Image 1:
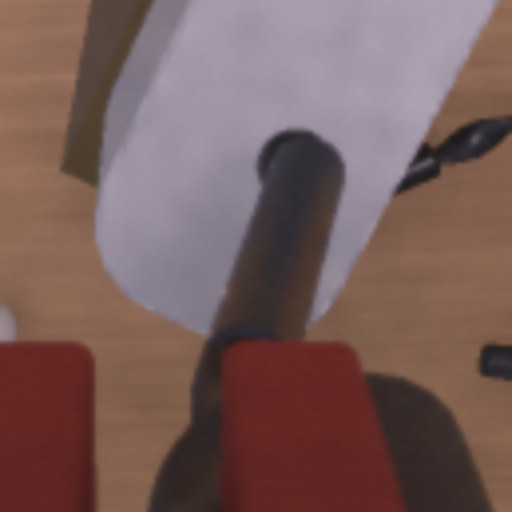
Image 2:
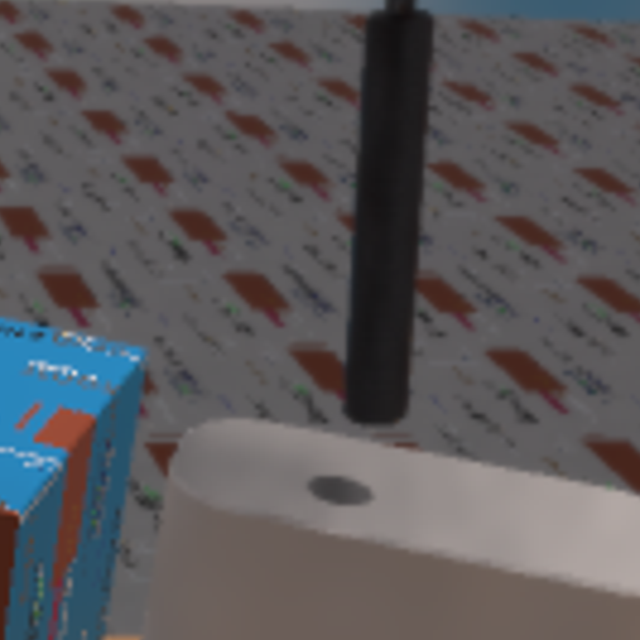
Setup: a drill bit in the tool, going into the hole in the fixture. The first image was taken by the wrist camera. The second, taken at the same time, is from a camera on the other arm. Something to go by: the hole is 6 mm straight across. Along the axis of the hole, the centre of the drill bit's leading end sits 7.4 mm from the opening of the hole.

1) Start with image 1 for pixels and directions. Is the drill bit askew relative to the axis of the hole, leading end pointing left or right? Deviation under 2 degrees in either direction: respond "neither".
Right

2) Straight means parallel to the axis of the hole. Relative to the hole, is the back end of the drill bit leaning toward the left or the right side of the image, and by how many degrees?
Toward the left side, 10 degrees

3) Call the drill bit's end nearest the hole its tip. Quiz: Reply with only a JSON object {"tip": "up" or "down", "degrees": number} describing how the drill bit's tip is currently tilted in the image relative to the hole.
{"tip": "up", "degrees": 5}

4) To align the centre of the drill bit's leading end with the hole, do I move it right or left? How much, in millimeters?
Left, 0.5 mm

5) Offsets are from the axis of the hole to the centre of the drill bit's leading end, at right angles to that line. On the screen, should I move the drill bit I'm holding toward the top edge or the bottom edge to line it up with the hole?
bottom

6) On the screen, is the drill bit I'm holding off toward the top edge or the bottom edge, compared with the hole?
top
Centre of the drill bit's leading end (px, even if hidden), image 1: (308, 171)
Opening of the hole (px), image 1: (294, 166)
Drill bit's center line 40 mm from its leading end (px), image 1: (233, 412)
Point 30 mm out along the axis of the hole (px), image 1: (326, 289)
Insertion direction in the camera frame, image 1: [0.00, -0.46, 0.89]
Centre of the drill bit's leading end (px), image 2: (374, 419)
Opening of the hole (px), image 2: (339, 490)
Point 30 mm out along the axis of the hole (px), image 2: (409, 169)
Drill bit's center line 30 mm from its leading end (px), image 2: (396, 71)
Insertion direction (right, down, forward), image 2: [-0.08, 0.87, 0.50]
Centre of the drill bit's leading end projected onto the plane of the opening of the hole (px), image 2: (358, 493)
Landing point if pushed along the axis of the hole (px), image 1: (301, 146)
